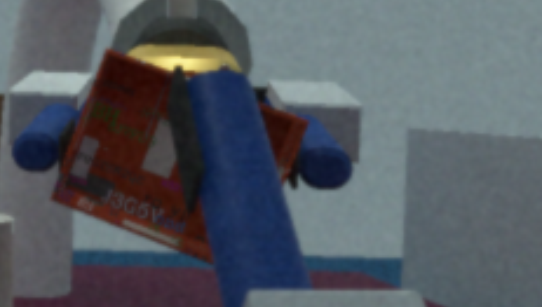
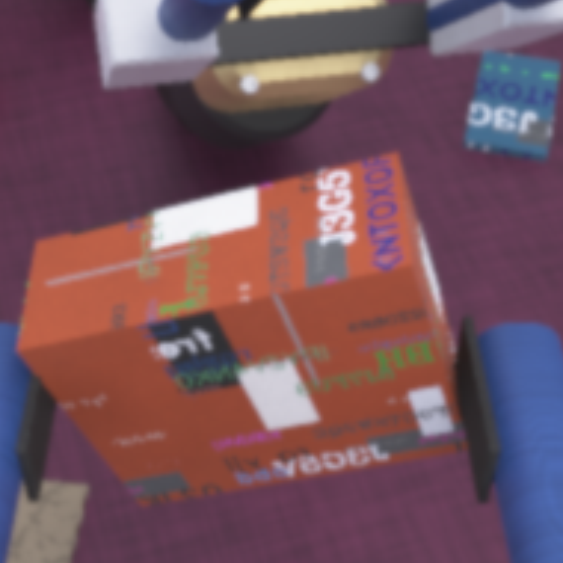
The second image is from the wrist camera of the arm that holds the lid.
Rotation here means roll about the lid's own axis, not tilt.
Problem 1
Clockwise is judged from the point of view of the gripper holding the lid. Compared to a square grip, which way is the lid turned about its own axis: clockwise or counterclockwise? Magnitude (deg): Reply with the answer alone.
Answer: 18° counterclockwise
